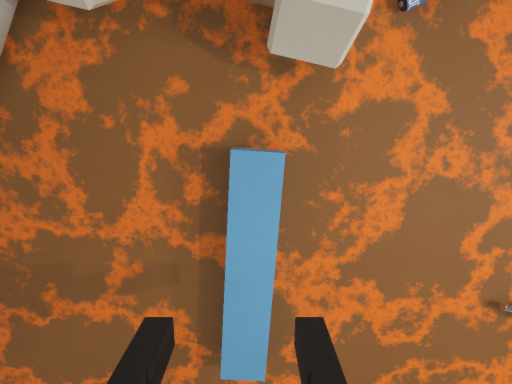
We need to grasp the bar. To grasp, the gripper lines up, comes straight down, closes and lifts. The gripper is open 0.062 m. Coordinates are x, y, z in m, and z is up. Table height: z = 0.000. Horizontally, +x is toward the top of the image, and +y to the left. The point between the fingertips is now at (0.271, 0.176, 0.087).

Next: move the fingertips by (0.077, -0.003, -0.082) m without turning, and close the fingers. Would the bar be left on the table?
No

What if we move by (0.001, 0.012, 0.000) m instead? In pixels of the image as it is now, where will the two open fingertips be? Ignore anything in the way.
(150, 328) and (271, 328)

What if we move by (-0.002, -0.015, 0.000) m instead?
(203, 333) and (323, 333)

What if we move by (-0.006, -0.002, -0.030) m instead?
(191, 303) and (290, 303)

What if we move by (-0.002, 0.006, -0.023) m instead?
(175, 306) and (279, 306)
